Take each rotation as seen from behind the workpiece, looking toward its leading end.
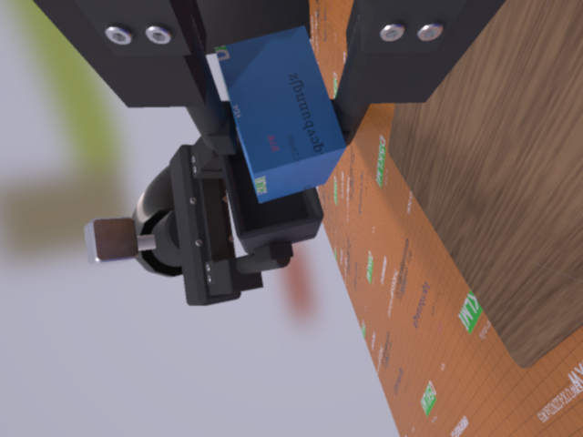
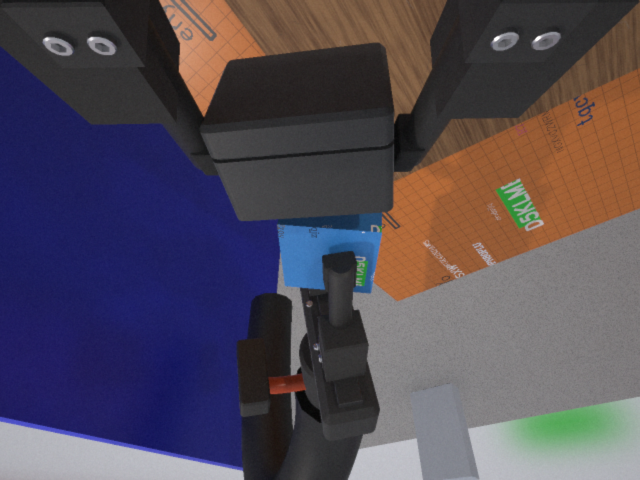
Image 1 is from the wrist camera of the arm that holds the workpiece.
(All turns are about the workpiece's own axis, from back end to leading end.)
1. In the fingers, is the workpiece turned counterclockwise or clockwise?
counterclockwise
